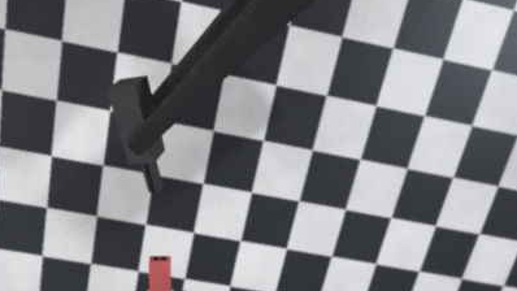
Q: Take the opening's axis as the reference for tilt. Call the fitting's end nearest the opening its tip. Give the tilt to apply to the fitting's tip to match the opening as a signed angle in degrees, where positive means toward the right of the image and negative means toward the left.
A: -13°
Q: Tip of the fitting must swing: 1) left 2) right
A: 1
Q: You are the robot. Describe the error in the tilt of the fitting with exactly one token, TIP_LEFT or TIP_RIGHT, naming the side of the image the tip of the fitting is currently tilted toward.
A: TIP_RIGHT
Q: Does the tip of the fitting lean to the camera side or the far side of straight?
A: It leans to the far side, by 16°.
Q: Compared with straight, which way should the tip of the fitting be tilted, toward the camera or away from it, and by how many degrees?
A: Toward the camera, 16°
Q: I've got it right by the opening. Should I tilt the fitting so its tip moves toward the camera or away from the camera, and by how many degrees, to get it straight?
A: Tip toward the camera, 16°
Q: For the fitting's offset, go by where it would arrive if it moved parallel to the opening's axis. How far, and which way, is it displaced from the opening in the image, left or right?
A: 0.8 mm left
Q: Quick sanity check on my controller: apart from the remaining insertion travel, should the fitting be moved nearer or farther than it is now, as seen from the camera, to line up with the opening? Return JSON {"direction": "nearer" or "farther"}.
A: {"direction": "nearer"}
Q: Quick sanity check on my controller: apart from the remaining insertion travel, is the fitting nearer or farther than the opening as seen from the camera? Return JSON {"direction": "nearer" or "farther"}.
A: {"direction": "farther"}
